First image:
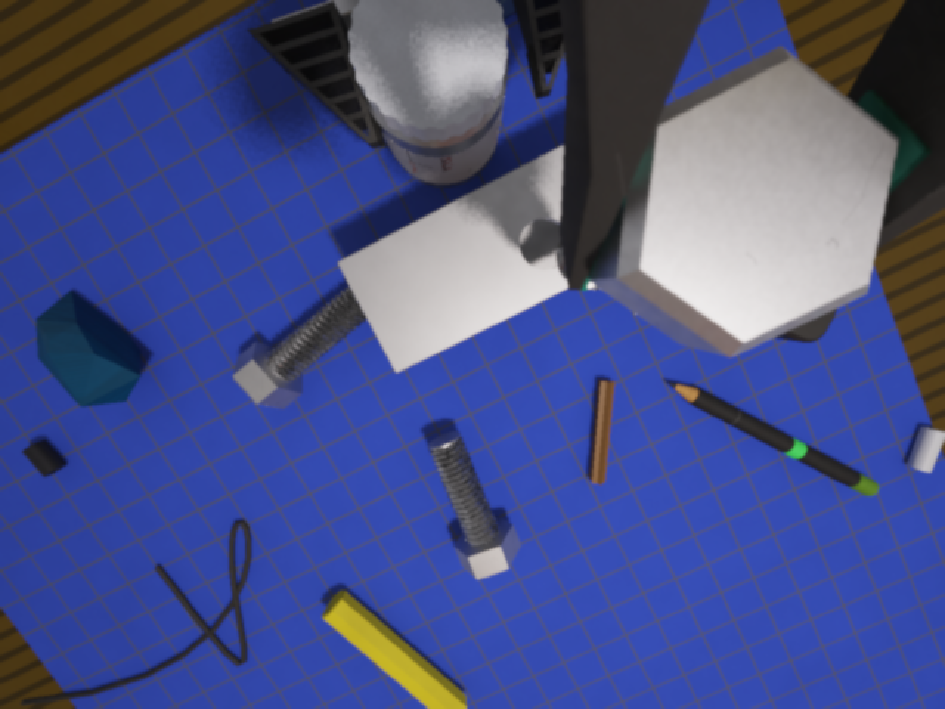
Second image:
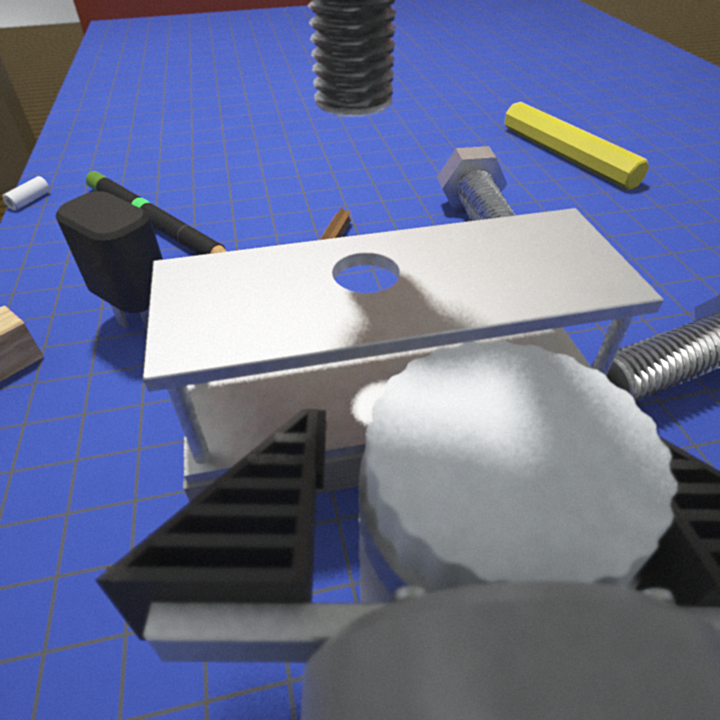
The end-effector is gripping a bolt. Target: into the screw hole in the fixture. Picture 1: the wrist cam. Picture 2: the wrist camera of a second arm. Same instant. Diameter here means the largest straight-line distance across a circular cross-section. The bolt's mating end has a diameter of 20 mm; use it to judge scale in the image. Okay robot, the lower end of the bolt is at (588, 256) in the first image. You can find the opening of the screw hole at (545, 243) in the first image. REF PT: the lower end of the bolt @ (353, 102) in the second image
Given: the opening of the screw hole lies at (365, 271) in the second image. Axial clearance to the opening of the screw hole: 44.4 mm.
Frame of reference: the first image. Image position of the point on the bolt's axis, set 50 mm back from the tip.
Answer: (665, 234)

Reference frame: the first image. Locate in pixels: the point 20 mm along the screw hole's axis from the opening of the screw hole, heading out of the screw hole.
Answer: (554, 237)

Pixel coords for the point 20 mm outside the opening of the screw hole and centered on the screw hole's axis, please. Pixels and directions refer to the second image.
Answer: (365, 210)

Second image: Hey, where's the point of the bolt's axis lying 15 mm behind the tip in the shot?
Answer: (353, 34)

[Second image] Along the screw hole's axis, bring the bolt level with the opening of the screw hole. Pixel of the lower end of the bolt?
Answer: (355, 253)

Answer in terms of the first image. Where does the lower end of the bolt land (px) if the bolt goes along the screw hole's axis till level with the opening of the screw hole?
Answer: (557, 265)

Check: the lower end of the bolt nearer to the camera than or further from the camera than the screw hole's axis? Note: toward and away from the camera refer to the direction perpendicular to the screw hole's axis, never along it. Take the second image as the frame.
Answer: further

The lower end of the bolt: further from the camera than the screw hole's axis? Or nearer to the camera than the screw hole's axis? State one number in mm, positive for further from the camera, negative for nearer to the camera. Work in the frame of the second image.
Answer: 9

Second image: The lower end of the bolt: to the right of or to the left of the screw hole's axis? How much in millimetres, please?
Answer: left, 3 mm

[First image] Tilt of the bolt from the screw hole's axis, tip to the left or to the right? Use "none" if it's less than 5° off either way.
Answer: none
